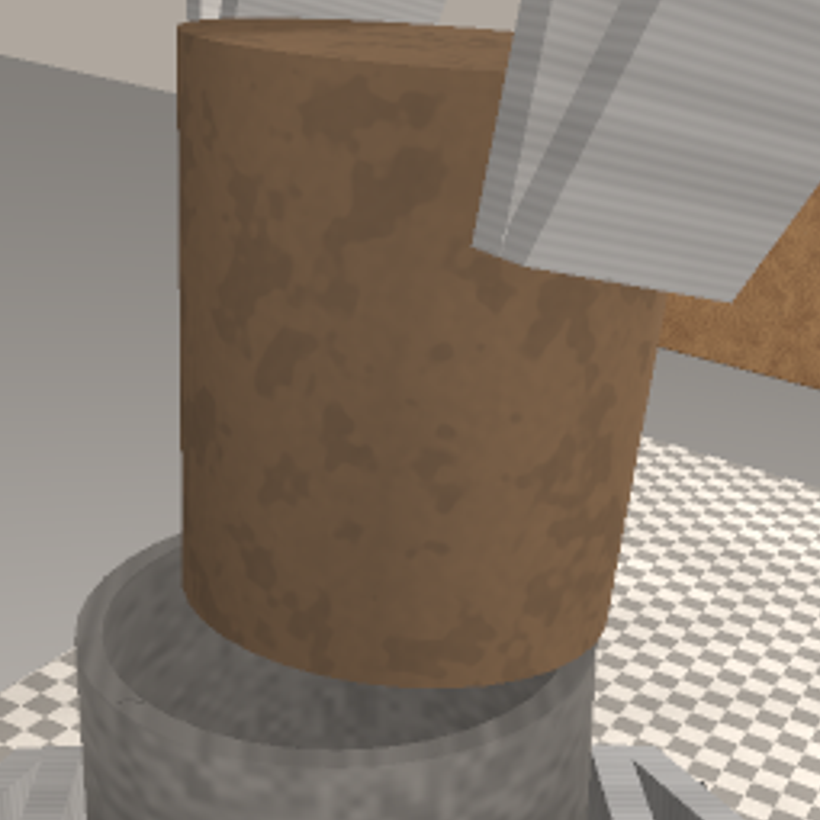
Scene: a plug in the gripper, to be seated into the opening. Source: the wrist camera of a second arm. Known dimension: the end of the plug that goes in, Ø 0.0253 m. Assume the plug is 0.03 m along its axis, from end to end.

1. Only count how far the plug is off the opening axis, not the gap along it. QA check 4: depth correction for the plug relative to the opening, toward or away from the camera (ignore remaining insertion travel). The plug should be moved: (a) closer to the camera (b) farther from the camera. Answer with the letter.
a
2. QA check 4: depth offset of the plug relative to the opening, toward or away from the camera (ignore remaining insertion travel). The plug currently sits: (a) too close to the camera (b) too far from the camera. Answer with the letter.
b
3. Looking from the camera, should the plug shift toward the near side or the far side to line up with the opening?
Near side
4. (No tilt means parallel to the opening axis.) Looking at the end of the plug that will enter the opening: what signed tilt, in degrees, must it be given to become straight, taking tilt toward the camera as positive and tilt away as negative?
-3°
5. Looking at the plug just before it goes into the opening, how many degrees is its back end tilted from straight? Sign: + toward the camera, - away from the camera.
-3°
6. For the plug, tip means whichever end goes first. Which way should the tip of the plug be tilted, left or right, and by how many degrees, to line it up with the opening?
Right, 4 degrees
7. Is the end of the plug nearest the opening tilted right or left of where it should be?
left
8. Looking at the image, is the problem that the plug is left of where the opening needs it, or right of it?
It's right of it.
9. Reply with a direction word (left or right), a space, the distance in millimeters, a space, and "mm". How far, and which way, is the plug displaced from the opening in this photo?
right 3.3 mm
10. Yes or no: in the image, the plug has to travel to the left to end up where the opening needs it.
Yes
